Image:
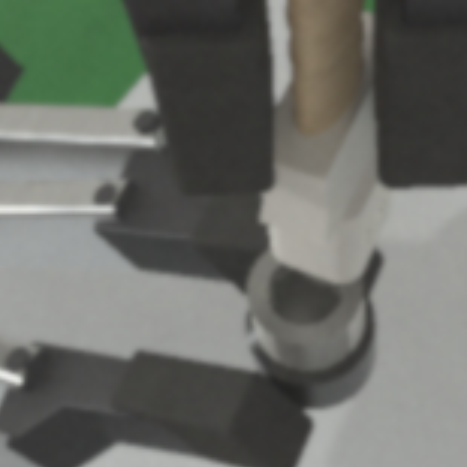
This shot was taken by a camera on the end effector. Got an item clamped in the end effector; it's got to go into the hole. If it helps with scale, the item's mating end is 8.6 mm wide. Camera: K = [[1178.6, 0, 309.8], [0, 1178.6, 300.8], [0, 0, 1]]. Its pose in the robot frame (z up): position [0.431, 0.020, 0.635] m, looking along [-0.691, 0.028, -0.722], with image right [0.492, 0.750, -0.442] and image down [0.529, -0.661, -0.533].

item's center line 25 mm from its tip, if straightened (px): (323, 161)
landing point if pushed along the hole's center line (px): (333, 259)
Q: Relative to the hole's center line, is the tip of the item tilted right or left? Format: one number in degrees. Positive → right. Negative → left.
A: -2
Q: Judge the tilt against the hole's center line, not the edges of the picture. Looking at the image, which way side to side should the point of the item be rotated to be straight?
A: Right
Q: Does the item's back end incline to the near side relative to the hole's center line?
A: no
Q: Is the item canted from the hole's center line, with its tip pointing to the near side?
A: yes
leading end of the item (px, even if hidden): (333, 258)
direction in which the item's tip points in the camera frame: [0.03, 0.43, 0.90]
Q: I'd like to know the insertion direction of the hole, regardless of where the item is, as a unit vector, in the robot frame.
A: [-0.40, -0.19, -0.90]
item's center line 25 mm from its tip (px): (330, 153)
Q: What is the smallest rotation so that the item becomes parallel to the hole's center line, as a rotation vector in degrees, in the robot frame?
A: [3, 1, -1]
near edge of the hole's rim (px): (309, 324)
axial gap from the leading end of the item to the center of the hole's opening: 0.3 mm
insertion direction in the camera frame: [0.06, 0.39, 0.92]
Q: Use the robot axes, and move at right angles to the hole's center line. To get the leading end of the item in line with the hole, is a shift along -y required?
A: yes
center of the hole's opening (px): (304, 289)
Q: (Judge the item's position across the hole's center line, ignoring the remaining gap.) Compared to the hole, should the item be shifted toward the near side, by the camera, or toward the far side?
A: Toward the near side, 3.8 mm.
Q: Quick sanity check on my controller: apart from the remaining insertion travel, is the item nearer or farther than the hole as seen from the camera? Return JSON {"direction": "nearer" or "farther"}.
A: {"direction": "farther"}
